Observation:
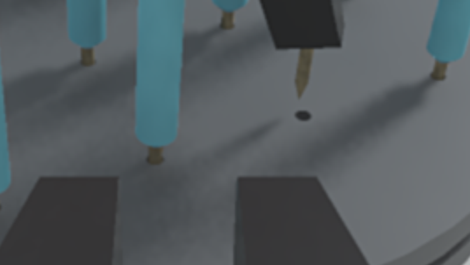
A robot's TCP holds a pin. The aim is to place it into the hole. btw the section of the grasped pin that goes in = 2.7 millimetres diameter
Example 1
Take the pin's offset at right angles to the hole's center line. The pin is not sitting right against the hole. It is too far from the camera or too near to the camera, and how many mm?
Too far from the camera, by 1 mm.
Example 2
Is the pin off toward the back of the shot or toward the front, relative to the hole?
Toward the back
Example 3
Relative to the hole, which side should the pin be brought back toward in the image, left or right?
Right
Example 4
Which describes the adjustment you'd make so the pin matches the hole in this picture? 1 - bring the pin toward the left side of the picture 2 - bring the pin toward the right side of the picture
2
